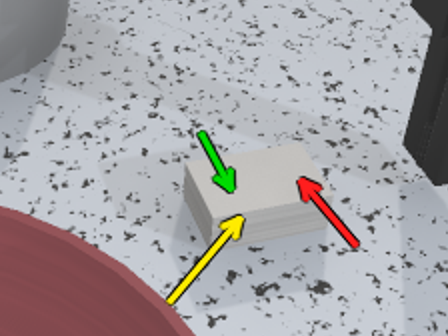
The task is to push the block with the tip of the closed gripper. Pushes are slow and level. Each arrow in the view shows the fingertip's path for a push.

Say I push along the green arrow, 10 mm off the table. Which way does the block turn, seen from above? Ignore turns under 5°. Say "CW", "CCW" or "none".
CCW
